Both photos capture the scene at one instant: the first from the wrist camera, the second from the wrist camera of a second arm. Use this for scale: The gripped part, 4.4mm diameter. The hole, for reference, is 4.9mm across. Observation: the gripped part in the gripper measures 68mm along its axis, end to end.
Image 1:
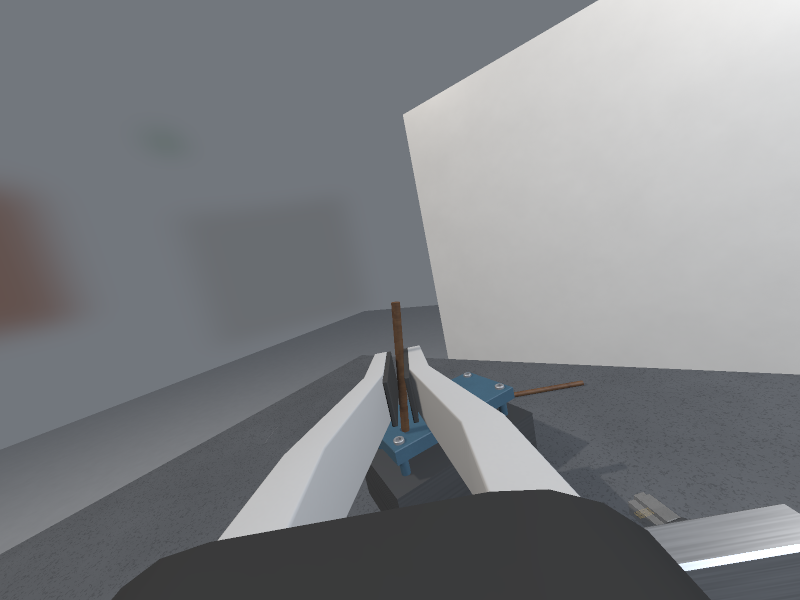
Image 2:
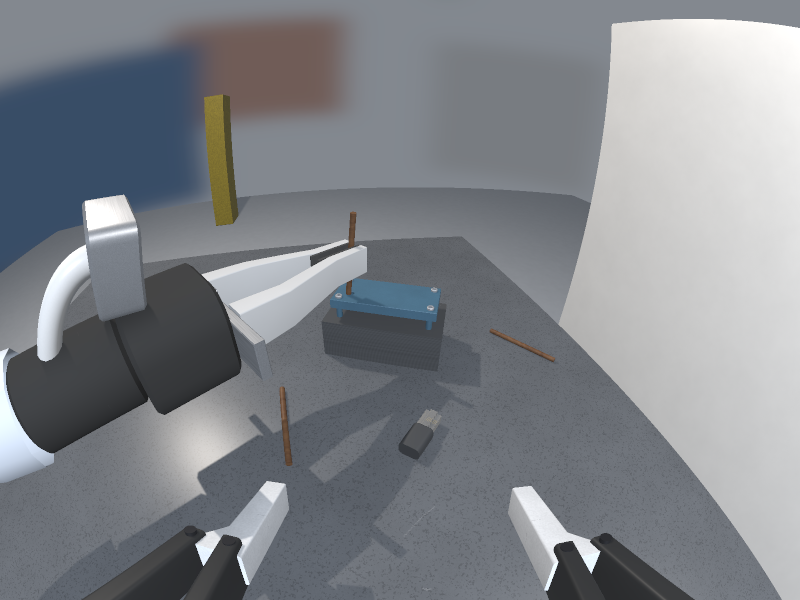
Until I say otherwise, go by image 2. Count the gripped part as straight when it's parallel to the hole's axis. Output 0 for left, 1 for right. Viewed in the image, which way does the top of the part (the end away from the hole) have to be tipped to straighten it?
0
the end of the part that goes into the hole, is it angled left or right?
left
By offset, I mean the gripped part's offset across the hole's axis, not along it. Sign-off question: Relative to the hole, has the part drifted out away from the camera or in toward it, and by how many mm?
In toward the camera, 3.2 mm
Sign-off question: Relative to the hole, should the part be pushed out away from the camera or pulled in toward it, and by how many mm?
Out away from the camera, 3.2 mm
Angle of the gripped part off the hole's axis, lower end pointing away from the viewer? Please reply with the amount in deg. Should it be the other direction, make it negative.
6.3
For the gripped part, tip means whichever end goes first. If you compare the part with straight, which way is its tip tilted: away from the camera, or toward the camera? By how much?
Away from the camera, 6.3 degrees
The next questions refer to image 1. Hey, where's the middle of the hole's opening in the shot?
(404, 428)
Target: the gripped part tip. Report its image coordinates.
(405, 429)
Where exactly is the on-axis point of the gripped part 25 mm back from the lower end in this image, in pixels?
(401, 385)
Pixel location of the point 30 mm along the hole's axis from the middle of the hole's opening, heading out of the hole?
(392, 376)
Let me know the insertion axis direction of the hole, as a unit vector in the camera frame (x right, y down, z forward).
[0.20, 0.97, 0.16]
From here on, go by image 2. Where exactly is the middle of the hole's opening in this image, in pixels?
(351, 292)
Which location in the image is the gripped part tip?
(348, 293)
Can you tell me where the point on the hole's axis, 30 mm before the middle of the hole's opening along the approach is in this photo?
(350, 258)
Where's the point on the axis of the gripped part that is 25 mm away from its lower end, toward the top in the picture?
(350, 266)
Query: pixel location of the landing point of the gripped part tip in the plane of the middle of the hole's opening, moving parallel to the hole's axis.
(348, 294)
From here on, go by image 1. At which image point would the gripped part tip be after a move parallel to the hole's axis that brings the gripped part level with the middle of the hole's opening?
(405, 431)
